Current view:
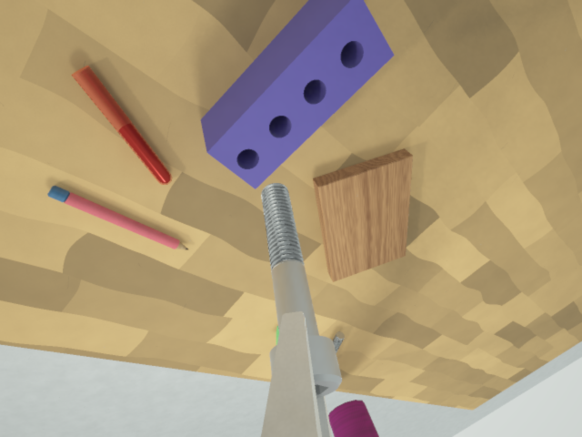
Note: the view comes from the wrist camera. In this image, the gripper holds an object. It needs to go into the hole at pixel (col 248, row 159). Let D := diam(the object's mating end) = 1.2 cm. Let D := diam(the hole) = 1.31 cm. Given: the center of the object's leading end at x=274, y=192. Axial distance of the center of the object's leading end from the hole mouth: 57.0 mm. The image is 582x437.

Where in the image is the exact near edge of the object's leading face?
x=270, y=183
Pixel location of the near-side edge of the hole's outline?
x=243, y=149
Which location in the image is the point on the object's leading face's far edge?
x=278, y=201
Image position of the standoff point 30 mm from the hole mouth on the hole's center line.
x=258, y=186
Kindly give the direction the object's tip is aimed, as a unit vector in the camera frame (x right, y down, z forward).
[-0.15, -0.72, 0.67]
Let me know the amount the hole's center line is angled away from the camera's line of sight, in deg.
28.8°
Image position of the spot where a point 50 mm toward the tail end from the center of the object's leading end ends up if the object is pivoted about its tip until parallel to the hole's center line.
x=313, y=278
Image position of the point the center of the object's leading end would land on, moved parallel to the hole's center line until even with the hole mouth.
x=249, y=138
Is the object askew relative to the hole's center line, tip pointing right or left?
Right
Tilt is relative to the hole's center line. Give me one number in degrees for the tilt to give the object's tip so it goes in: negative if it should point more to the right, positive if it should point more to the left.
+9.8°
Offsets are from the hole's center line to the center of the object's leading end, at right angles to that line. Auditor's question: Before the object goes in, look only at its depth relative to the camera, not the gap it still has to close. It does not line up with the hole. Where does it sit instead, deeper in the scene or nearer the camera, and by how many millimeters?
Nearer the camera, 11.8 mm
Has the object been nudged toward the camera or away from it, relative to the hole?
Toward it
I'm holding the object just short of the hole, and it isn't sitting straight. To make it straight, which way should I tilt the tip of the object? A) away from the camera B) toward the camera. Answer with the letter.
A
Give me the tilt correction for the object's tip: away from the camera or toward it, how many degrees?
Away from the camera, 6.1°
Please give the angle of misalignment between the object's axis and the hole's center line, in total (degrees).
11.5°
